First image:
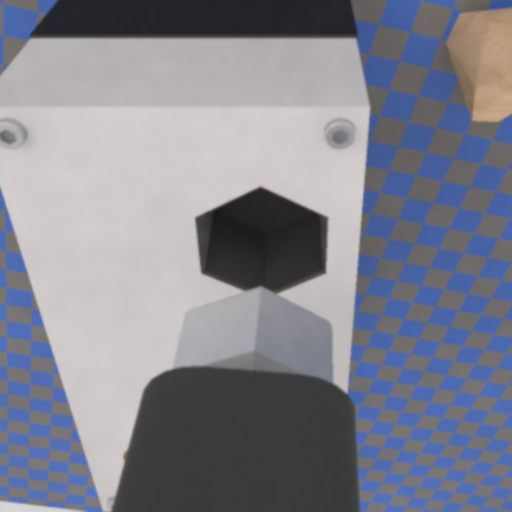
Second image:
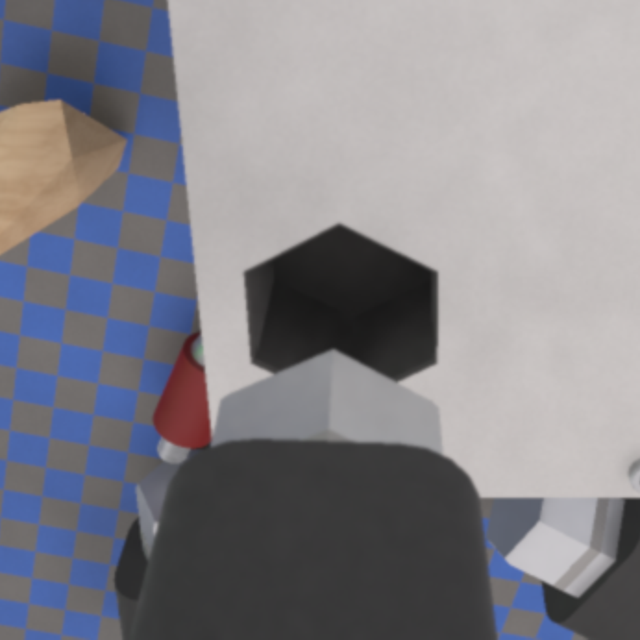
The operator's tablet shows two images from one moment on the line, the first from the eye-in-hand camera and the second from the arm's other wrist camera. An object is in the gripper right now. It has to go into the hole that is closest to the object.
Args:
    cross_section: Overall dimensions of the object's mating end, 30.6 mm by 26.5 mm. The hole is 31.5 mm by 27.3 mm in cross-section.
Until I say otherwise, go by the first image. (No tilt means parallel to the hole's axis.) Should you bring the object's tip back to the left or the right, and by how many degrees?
The left, 2°
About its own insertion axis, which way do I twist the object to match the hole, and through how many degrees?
Counterclockwise, through 4 degrees.
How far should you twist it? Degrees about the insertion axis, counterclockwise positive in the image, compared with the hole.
+4
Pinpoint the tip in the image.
(257, 341)
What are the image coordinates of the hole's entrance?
(262, 246)
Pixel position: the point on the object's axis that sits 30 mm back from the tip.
(241, 498)
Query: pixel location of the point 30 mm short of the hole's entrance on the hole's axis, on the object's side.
(256, 355)
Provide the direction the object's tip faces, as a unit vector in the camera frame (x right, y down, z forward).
[0.04, -0.57, 0.82]
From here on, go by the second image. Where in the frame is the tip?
(328, 444)
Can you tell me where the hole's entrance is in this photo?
(342, 318)
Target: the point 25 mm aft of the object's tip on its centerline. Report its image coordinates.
(318, 614)
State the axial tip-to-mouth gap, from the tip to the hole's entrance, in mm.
26.9 mm
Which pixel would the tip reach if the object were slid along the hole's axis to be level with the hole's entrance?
(342, 318)
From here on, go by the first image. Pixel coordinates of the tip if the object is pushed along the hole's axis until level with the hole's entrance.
(262, 246)
